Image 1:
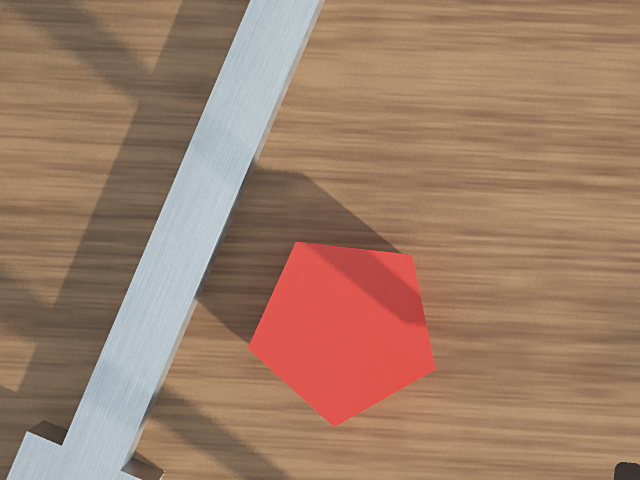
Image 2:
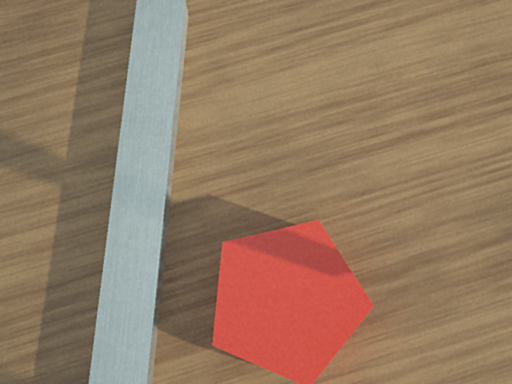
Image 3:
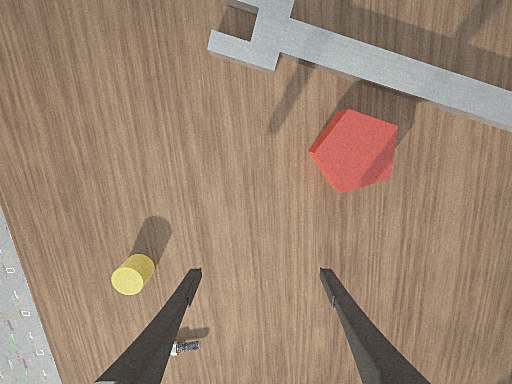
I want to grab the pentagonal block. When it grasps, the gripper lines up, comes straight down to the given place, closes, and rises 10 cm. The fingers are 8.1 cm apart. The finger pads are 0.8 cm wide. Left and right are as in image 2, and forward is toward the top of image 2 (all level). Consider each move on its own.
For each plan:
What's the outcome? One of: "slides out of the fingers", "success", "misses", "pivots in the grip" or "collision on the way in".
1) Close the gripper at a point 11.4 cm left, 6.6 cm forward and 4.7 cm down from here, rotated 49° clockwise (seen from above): slides out of the fingers
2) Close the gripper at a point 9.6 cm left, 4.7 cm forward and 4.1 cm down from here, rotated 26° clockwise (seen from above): success
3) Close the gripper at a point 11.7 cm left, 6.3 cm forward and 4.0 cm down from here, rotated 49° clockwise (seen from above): slides out of the fingers
